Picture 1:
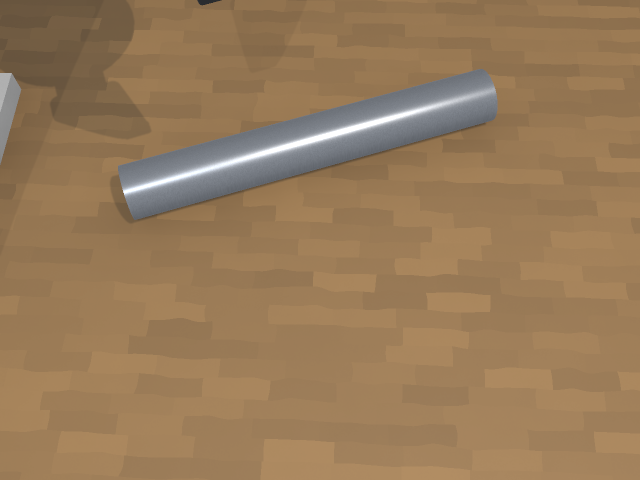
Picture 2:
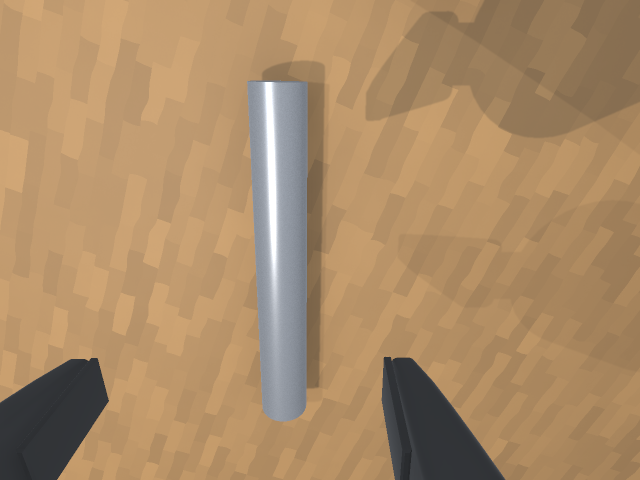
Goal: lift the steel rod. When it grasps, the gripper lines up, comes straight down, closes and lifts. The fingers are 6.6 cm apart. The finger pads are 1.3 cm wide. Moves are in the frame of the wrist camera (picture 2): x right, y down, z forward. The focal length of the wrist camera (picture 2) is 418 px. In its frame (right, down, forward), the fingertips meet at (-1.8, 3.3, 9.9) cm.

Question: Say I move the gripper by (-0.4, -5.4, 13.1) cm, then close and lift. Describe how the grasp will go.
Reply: It slips out of the fingers as they lift.

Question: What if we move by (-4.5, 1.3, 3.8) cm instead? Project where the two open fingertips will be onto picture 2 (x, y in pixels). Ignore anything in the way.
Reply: (29, 378) and (228, 378)

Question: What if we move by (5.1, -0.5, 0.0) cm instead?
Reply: (319, 357) and (600, 356)

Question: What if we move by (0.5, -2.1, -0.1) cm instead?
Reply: (121, 291) and (403, 289)
